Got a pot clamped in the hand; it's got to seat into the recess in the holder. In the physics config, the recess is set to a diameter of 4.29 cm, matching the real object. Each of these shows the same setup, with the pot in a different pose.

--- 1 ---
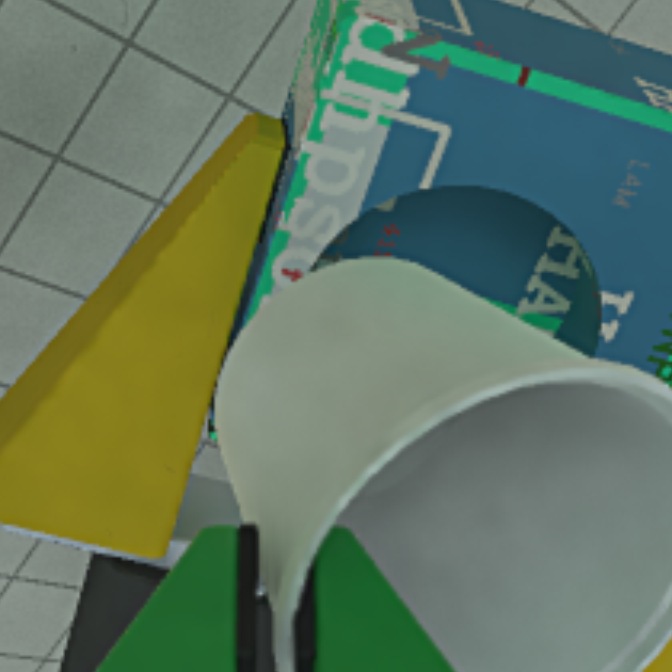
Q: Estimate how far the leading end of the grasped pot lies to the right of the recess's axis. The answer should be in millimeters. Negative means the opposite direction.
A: -14
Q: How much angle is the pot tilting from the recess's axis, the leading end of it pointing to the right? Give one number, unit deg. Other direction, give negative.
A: -20
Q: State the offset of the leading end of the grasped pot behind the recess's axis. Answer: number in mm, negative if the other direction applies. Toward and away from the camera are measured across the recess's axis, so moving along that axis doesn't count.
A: -4
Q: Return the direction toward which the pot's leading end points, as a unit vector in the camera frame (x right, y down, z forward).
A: [-0.35, -0.52, 0.78]

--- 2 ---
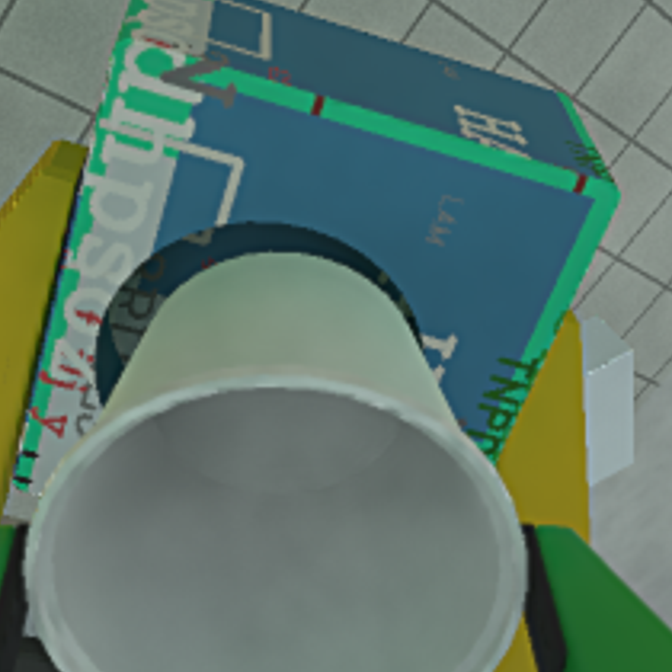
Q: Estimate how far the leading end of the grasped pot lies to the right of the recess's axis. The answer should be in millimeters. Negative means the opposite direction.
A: 3
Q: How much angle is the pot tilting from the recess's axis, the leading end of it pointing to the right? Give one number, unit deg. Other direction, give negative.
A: 0
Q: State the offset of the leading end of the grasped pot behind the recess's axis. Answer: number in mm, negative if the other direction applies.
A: 1
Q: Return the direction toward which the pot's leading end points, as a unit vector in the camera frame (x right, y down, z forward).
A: [0.01, -0.55, 0.83]

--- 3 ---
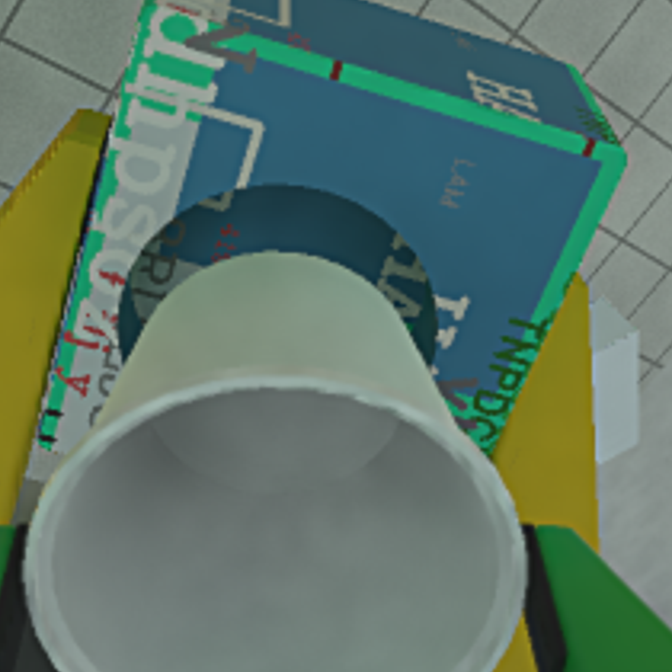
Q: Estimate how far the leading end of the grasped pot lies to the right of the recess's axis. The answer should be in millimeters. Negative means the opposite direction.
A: 0
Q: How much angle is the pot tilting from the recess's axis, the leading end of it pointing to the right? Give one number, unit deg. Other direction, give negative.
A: 0
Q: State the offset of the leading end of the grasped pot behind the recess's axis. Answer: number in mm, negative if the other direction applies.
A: 2
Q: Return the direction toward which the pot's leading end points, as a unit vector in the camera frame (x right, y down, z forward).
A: [0.00, -0.55, 0.83]

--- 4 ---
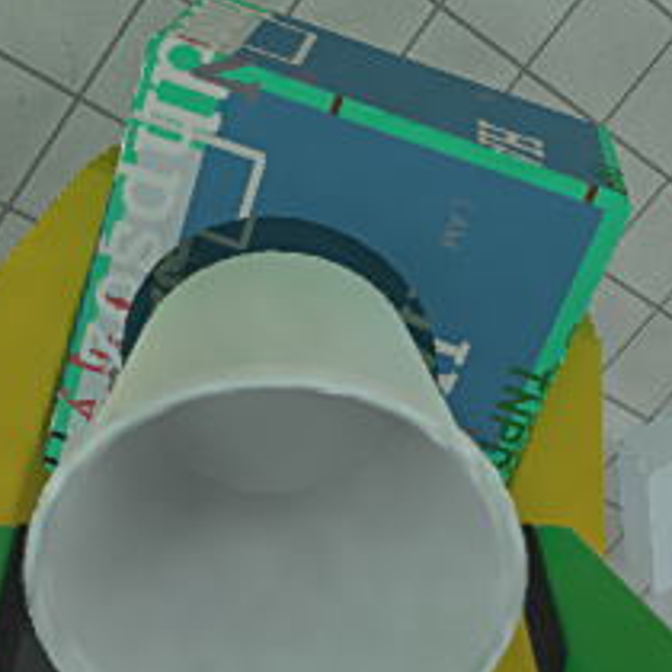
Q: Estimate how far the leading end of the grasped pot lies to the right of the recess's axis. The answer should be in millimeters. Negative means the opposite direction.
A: 0
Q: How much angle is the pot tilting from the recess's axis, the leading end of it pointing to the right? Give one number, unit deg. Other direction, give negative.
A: -9
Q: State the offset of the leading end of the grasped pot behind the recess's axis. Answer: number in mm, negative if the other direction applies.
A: -1
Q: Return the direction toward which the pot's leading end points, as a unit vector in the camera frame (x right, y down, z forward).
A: [0.00, -0.55, 0.83]
